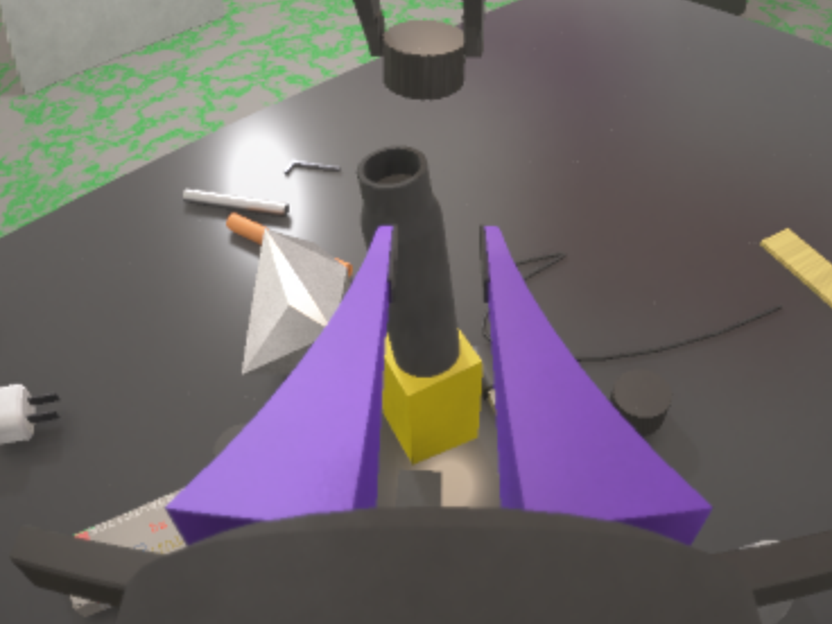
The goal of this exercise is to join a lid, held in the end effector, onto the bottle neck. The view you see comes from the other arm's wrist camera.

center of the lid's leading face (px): (423, 79)
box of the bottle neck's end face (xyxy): [357, 145, 426, 187]
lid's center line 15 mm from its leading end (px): (424, 44)
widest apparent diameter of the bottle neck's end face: 69 px
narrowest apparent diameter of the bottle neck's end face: 41 px
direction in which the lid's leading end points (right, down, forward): [-0.04, 0.81, 0.58]
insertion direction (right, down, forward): [0.10, 0.80, 0.59]
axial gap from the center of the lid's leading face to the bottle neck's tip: 8.3 mm
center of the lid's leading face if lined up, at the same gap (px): (388, 146)
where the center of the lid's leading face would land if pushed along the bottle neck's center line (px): (425, 98)
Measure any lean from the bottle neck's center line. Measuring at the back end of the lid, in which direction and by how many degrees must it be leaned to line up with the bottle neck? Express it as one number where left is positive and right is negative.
+8°
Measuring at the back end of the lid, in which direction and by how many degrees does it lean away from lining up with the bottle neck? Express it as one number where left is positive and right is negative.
-8°
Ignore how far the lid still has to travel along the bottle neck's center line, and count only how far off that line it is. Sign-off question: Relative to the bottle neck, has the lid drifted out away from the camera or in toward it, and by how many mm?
Out away from the camera, 40.9 mm
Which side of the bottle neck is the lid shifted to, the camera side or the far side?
The far side, 40.9 mm.
